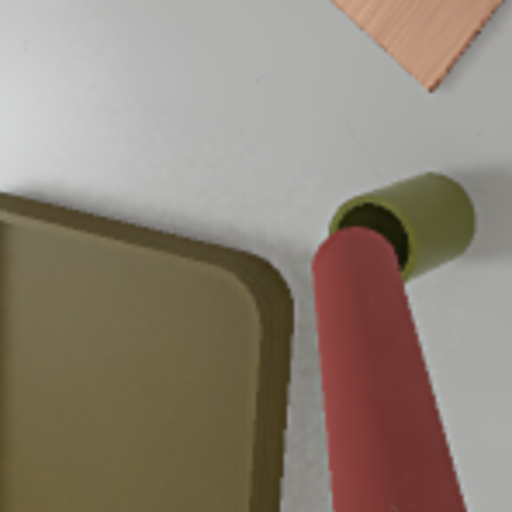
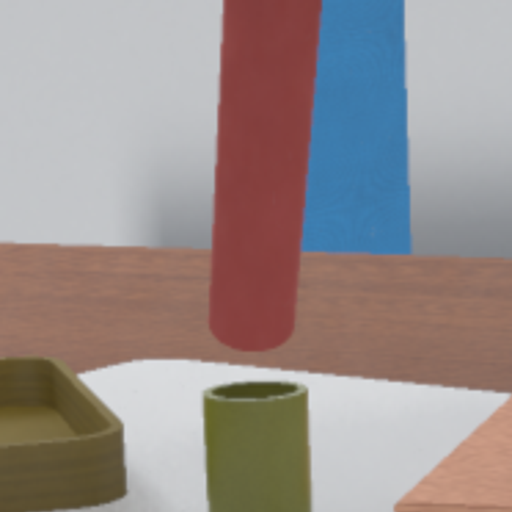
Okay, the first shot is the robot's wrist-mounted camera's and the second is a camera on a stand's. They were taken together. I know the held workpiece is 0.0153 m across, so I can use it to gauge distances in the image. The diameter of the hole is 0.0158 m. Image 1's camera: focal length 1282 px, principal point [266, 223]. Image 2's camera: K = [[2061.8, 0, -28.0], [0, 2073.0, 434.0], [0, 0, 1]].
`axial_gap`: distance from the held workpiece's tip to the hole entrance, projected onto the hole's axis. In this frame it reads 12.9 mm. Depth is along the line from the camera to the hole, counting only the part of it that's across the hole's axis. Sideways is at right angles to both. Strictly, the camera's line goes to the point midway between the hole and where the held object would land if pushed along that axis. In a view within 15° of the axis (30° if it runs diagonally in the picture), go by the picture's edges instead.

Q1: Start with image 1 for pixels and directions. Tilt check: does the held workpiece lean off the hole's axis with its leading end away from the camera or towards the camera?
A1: Away
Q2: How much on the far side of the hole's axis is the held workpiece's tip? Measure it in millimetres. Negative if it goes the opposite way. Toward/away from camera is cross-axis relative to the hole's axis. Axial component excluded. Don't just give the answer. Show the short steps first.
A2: Image 1: leading end at [354, 267], hole at [371, 244]
Image 2: leading end at [251, 322], hole at [254, 390]
Let g be the gap along the axis, d the offset away from image 1's camera, and s the offset downward in image 1
s ≈ 2.7 mm
In image 1 it looks 4.5 mm out along the axis: 0.51 g + 0.86 d - 0.01 s = 4.5
In image 2 it looks 12.0 mm out along the axis: 0.98 g + 0.13 d - 0.14 s = 12.0
Solving: g = 13.0 mm, d = -2.4 mm
So: -2.4
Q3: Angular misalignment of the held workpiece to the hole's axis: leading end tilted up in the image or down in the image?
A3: Up
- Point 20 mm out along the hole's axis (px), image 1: [317, 267]
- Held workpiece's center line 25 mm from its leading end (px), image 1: [364, 321]
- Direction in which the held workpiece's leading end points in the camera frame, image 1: [0.00, -0.31, 0.95]
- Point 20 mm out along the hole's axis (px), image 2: [249, 280]
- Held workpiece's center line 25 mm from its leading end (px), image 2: [258, 212]
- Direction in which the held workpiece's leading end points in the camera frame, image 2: [0.05, 0.71, 0.70]
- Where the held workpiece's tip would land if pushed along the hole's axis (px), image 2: [254, 394]
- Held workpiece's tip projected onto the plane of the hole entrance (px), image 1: [388, 252]
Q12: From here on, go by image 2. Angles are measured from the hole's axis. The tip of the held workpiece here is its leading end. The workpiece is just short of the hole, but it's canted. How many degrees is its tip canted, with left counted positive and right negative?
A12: +5°
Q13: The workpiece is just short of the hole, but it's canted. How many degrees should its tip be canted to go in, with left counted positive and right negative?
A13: -5°
